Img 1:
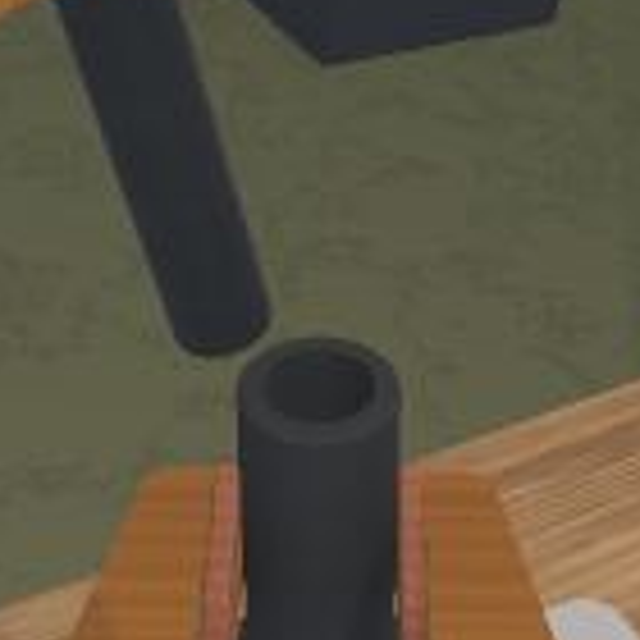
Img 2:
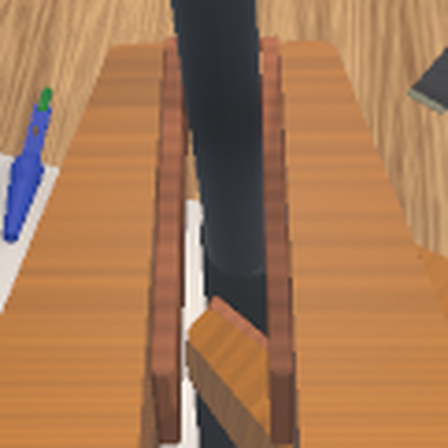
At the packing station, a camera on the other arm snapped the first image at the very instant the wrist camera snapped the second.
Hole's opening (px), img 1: [318, 385]
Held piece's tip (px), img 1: [222, 319]
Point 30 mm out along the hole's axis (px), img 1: [316, 82]
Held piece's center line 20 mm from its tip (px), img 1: [160, 132]
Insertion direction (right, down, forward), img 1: [0.01, 0.85, 0.52]
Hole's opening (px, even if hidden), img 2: [247, 230]
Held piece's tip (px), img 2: [237, 245]
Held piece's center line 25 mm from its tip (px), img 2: [231, 183]
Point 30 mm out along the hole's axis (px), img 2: [243, 109]
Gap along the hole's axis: 10.5 mm
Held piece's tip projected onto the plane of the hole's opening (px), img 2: [238, 285]
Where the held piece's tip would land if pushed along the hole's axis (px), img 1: [226, 419]
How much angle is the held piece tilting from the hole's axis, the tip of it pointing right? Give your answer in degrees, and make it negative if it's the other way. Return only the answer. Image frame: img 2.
1
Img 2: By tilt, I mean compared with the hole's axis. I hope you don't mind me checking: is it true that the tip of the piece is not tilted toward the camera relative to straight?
Yes
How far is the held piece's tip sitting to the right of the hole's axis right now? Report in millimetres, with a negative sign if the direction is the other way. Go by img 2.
-1.6
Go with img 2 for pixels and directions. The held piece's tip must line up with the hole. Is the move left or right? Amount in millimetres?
Right, 1.6 mm
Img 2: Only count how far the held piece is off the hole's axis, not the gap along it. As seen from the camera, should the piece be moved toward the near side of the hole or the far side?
far
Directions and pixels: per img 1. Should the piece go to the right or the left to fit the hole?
It should go to the right.
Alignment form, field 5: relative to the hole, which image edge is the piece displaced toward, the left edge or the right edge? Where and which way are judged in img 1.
Left edge
